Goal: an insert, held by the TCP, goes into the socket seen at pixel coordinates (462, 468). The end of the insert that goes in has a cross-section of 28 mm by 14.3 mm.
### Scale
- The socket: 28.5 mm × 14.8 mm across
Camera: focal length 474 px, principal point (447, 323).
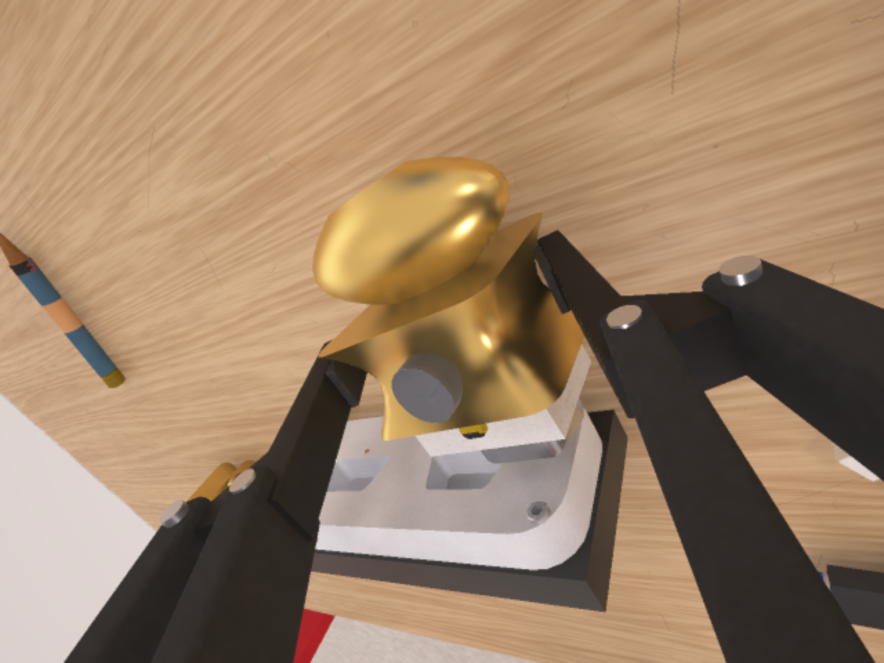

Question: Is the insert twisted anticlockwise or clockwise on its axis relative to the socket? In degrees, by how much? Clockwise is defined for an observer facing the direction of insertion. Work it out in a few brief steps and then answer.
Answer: Across its tip, its midline runs from (489, 446) to (576, 434)
Matched to the socket, that would run from (489, 447) to (576, 433)
So it's rolled about 1° clockwise
Answer: clockwise, 1 deg
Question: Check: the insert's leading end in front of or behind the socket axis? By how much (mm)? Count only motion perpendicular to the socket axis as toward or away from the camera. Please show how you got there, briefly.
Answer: Tip at (530, 440), socket at (462, 468)
Gap along the axis ≈ 8.7 mm
Pushed straight in, it lands at (543, 463)
Its miss has a component of 41.9 px toward the viewer
Scale that way ≈ 2.39 px/mm
Offset = 41.9 / 2.39 = 17.5 mm
Answer: in front, 17.5 mm
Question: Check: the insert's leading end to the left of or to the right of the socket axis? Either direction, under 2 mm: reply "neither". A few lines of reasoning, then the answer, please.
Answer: Tip at (530, 440), socket at (462, 468)
Gap along the axis ≈ 8.7 mm
Pushed straight in, it lands at (543, 463)
Its miss has a component of 70.5 px to the right
Scale that way ≈ 3.6 px/mm
Offset = 70.5 / 3.6 = 19.6 mm
Answer: right
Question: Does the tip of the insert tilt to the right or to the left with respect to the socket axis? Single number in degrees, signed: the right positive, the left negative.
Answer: 1
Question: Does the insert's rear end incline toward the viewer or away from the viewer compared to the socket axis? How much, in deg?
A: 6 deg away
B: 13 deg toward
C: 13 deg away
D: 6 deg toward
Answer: A
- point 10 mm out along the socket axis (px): (446, 445)
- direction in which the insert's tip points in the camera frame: [0.53, 0.80, 0.28]
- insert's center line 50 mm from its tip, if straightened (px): (433, 280)
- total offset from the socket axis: 26.3 mm
